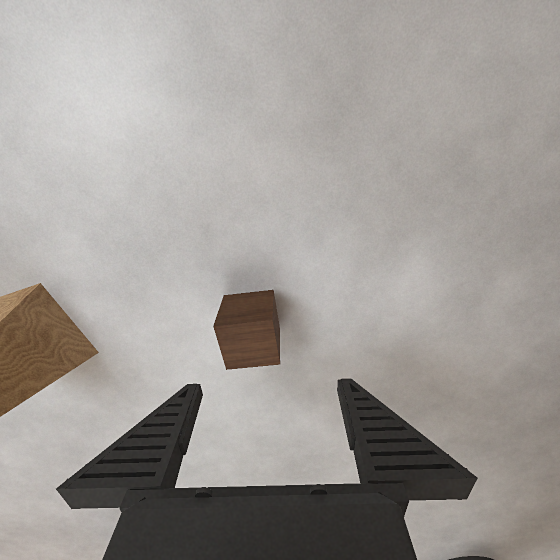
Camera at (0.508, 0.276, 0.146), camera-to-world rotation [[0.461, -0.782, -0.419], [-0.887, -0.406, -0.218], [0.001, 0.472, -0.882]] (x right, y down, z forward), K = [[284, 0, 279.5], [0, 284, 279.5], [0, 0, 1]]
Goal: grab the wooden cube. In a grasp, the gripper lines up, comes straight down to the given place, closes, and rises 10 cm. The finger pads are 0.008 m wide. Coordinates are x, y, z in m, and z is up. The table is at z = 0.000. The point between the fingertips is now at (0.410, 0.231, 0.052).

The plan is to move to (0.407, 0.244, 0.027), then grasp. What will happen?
It's held firmly, and lifts cleanly.

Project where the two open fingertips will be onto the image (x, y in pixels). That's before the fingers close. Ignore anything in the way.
(189, 347) and (307, 343)

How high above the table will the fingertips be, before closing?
0.027 m
